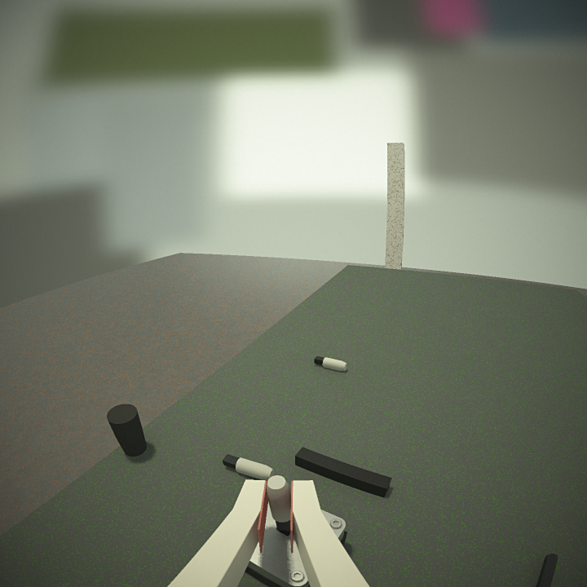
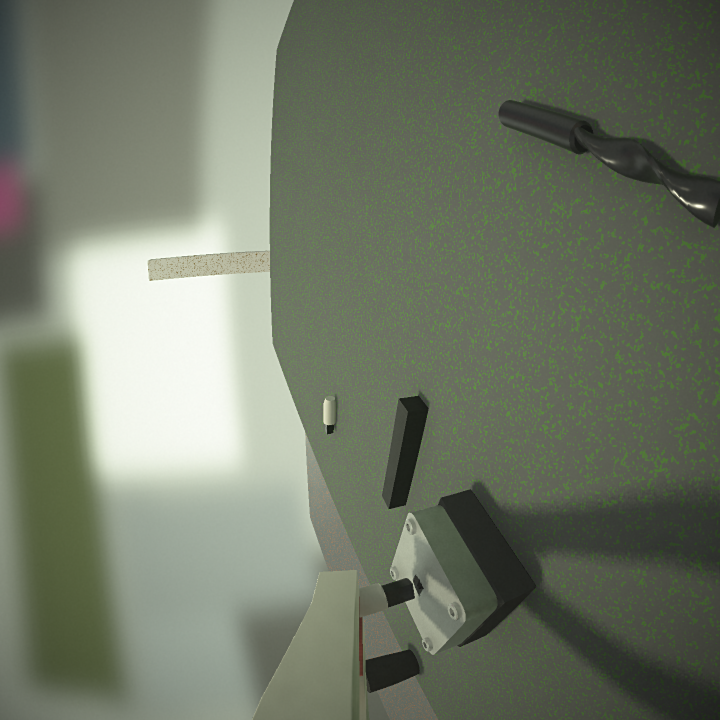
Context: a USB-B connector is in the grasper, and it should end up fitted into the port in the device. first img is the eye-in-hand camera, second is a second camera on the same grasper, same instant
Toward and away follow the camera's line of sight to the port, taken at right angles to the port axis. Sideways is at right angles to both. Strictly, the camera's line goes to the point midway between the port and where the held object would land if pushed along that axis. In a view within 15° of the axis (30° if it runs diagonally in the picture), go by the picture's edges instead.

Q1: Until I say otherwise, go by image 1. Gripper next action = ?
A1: Tilt the USB-B connector's rear end 4.1° to the right and 3.0° nearer to the camera, pivoting on its tip. Twist it 33.4° clockwise, as seen from its rear end. Then guide it straight in.
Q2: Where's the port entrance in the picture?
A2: [285, 527]
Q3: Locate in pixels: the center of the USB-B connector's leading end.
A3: [285, 525]
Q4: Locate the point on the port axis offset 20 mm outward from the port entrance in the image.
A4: [284, 510]
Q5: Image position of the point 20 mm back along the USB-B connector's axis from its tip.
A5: [281, 505]
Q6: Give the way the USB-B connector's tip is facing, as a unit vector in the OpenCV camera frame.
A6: [0.09, 0.97, 0.25]
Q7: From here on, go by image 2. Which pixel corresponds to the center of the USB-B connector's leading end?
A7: [410, 586]
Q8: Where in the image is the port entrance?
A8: [417, 584]
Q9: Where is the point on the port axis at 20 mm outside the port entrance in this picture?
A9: [372, 598]
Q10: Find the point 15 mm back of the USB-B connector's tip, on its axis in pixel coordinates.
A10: [376, 598]
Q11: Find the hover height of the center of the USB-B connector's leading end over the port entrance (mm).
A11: 3
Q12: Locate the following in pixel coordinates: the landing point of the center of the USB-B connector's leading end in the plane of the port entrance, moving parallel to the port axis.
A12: [417, 584]
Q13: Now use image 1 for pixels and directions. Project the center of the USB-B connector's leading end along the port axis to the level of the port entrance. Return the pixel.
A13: [285, 527]
